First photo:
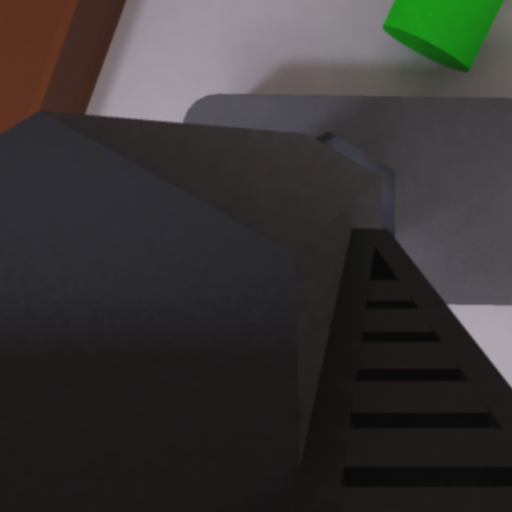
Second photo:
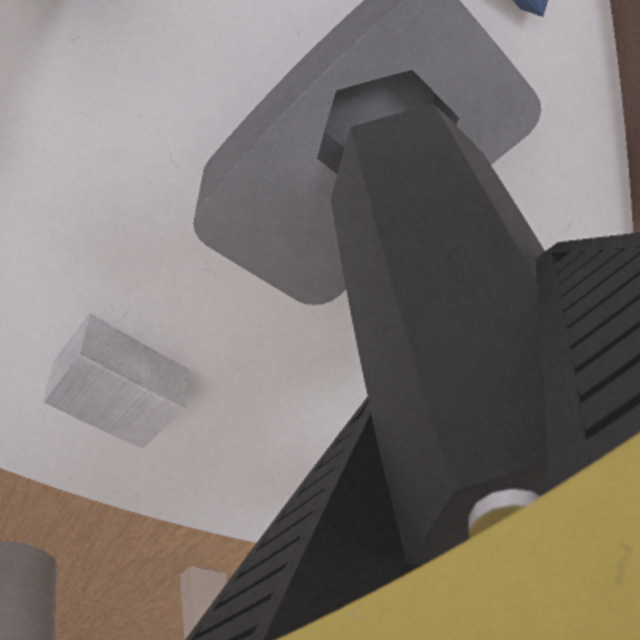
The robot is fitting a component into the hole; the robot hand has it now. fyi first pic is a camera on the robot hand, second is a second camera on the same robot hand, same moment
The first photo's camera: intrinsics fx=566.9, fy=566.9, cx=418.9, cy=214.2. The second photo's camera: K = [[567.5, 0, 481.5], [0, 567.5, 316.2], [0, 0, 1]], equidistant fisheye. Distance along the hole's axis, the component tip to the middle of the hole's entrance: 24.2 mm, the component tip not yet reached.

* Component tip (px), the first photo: (307, 219)
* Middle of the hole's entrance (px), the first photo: (329, 208)
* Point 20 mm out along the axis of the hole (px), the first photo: (316, 217)
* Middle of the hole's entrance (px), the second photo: (388, 137)
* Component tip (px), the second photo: (407, 175)
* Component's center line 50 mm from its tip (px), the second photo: (460, 309)
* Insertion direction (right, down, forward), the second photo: [-0.29, -0.68, 0.67]
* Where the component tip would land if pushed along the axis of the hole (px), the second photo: (391, 134)
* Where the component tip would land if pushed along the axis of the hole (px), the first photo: (324, 207)
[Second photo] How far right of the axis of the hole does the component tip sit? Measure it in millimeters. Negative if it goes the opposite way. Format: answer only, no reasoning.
1.1
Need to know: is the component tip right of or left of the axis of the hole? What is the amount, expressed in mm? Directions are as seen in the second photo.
Right, 1.1 mm
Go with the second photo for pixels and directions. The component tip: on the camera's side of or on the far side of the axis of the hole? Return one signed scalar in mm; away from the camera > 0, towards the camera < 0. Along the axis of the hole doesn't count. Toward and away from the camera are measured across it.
-0.4
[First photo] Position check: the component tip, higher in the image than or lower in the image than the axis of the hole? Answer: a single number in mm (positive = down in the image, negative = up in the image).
-0.1
